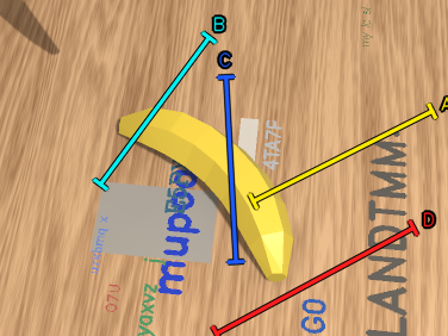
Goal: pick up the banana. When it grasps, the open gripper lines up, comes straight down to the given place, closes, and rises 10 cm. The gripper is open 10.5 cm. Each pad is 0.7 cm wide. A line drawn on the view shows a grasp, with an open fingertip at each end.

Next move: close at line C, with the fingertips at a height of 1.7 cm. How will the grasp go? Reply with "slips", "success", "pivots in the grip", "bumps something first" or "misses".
slips
